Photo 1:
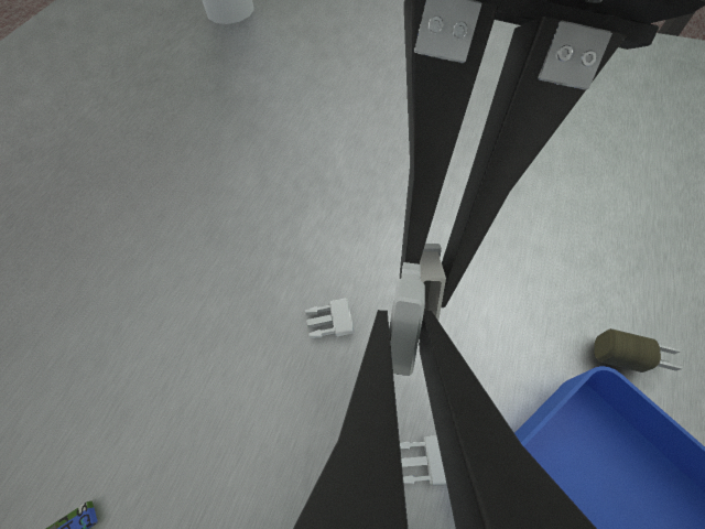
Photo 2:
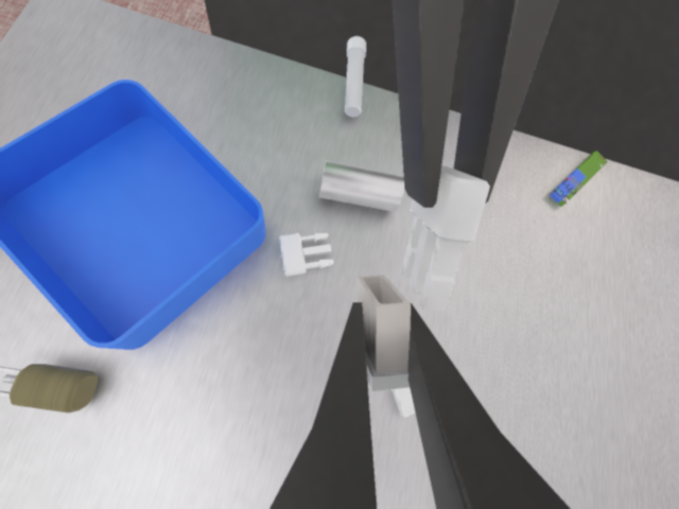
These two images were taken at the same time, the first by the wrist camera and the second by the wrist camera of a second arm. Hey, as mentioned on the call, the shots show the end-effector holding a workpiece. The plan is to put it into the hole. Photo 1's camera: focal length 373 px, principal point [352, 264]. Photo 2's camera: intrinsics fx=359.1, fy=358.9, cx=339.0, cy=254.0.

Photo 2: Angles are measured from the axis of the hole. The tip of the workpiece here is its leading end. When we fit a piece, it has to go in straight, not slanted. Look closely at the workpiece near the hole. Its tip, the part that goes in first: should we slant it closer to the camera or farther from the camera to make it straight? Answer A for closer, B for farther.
A
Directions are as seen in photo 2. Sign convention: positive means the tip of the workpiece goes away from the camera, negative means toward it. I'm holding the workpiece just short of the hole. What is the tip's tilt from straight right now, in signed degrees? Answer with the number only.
5
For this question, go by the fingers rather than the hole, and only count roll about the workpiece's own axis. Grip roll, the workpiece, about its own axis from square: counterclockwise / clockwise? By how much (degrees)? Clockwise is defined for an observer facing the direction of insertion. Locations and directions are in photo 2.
Clockwise, 5 deg
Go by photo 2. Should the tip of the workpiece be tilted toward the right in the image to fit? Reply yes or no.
yes
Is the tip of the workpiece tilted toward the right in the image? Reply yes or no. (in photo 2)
no
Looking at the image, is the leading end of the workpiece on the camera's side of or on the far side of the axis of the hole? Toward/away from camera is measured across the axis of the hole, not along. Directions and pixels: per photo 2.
Camera's side
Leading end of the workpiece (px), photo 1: [408, 289]
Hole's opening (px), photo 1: [429, 306]
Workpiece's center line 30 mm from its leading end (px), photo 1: [404, 328]
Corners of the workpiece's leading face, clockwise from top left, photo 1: [403, 262], [420, 264], [412, 314], [396, 312]
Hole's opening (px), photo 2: [381, 288]
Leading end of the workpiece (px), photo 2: [421, 290]
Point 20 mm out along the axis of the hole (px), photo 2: [381, 229]
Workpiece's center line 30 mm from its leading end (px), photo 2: [445, 195]
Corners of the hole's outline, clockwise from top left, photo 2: [361, 277], [381, 276], [404, 302], [380, 304]
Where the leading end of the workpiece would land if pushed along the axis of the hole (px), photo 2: [421, 297]
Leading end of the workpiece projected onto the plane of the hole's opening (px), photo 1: [407, 286]
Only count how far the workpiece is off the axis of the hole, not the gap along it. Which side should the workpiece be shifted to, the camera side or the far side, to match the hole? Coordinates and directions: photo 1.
The far side, 12.3 mm.
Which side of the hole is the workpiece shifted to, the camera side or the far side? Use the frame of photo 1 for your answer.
The camera side, 12.3 mm.
